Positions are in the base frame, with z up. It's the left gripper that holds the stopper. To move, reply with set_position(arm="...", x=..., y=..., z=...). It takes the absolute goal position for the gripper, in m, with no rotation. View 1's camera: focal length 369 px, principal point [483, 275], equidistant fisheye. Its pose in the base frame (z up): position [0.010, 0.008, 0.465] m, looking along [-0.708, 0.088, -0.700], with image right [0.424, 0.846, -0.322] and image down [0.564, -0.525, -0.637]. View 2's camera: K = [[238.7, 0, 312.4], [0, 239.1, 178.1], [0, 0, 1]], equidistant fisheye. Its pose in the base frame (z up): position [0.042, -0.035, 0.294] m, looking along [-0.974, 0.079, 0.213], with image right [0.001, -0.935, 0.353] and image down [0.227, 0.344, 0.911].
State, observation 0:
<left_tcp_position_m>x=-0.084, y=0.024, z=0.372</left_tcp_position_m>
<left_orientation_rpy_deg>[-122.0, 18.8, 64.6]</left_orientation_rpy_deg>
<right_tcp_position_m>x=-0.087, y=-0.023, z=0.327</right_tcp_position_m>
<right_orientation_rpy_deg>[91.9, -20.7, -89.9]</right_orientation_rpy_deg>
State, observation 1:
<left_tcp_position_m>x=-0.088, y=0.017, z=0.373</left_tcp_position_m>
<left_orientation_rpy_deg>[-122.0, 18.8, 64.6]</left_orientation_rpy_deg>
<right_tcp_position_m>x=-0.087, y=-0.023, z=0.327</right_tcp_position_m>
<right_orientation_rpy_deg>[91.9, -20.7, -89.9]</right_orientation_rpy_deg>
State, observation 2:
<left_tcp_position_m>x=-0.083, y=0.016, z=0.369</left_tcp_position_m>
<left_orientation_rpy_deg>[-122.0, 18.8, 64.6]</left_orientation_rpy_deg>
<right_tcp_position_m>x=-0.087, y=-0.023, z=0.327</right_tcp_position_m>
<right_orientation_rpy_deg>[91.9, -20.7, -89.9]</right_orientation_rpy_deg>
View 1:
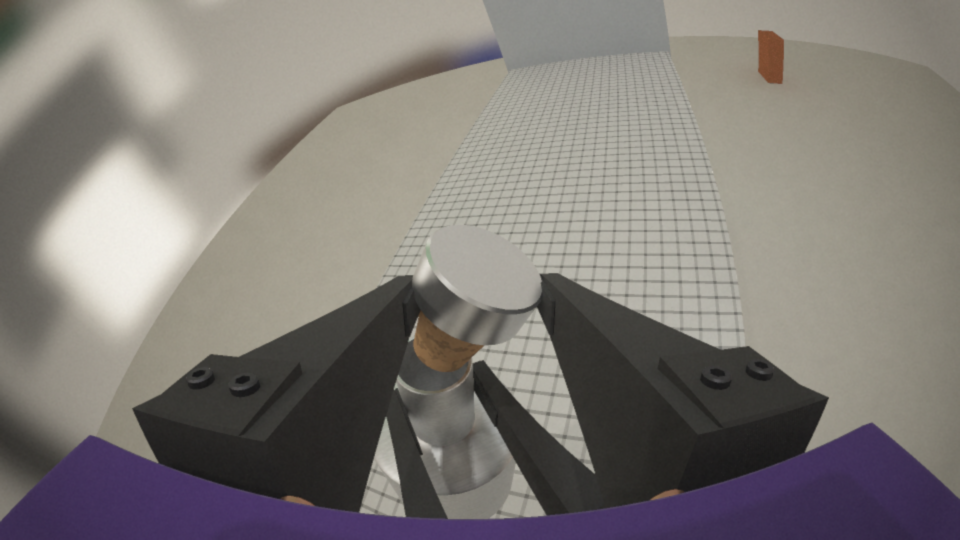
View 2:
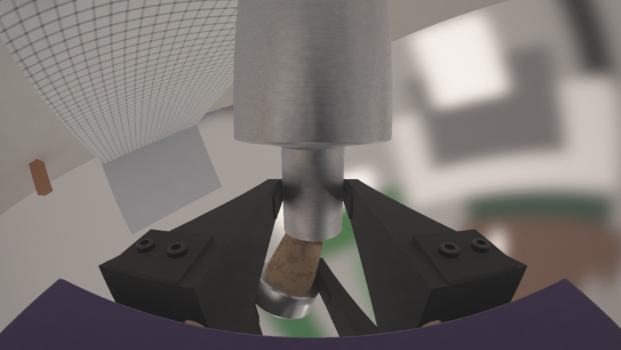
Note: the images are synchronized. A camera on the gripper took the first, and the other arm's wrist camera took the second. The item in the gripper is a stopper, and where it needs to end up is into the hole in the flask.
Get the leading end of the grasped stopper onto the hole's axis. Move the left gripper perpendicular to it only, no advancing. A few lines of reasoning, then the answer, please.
Now at x=-0.083, y=0.016, z=0.369
Move by x=0.000, y=-0.004, z=0.002
x: -0.083 + 0.000 = -0.083
y: 0.016 - 0.004 = 0.012
z: 0.369 + 0.002 = 0.371
Final answer: set_position(arm="left", x=-0.083, y=0.012, z=0.371)
